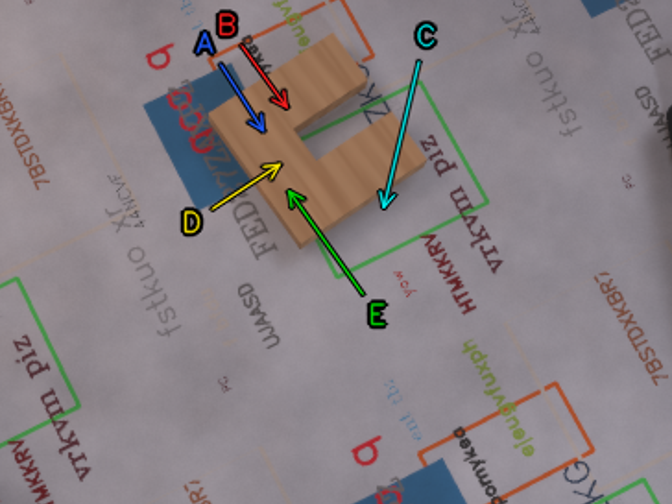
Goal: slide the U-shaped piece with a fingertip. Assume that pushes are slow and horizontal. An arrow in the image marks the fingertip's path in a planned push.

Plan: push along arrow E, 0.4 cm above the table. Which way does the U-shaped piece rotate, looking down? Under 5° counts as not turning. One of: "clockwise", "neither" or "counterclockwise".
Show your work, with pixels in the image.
The push goes from (363, 294) to (289, 191).
In the image, it goes mostly up.
The center of mass is at (312, 143).
The push's line passes left of the center of mass.
Pushing up, left of the center of mass, turns it clockwise.
Answer: clockwise
